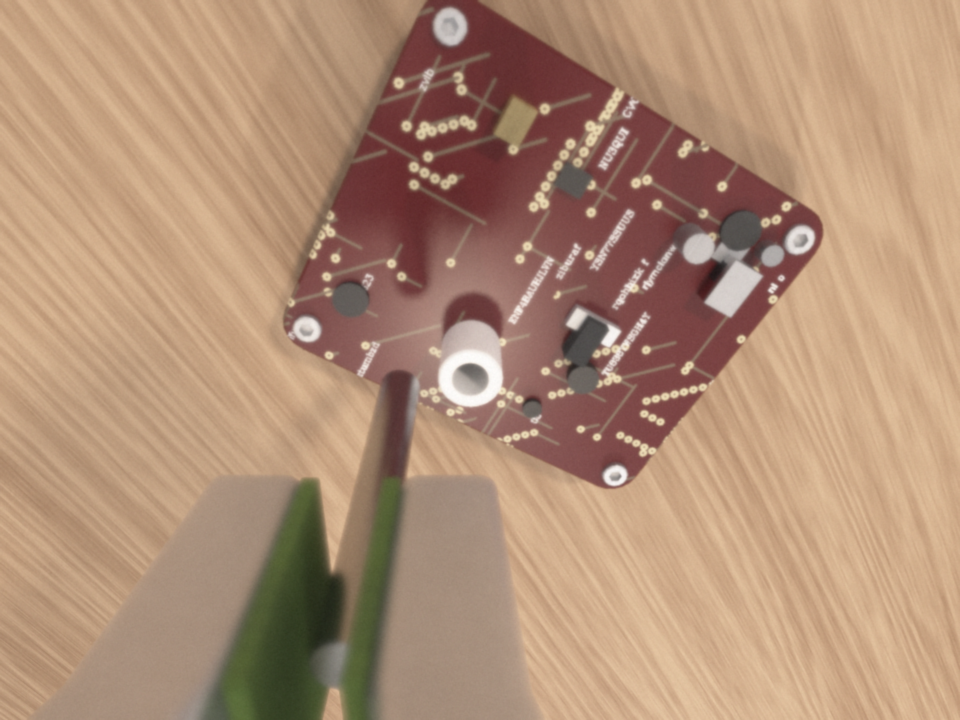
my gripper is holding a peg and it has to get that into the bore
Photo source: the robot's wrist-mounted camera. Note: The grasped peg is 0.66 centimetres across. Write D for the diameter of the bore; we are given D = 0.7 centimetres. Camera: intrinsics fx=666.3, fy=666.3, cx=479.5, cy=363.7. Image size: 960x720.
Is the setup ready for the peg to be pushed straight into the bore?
No. Move the peg 12 mm right and 2 mm away from the camera. Then push it straight in.
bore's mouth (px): (470, 379)
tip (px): (400, 387)
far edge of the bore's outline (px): (467, 396)
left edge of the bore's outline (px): (451, 377)
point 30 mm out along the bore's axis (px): (467, 478)
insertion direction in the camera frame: [0.00, -0.45, 0.89]
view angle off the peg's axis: 29.8 degrees
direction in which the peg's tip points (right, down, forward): [-0.01, -0.46, 0.89]

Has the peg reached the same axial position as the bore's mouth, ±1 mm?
no
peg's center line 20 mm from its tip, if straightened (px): (385, 454)
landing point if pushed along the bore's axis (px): (405, 362)
